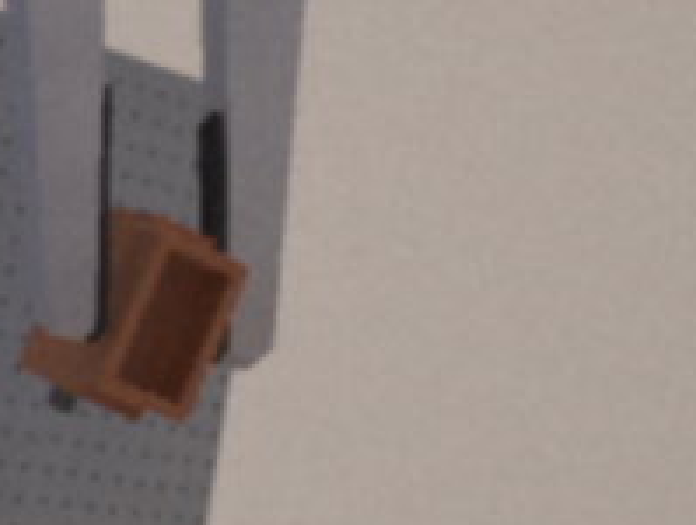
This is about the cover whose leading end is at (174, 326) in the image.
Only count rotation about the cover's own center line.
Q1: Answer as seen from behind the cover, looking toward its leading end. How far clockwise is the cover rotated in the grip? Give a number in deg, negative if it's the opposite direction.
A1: -12
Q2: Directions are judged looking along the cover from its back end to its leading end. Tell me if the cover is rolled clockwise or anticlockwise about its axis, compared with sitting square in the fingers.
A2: Anticlockwise
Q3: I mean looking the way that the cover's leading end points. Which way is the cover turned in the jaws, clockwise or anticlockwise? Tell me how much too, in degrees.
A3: Anticlockwise, 12 degrees
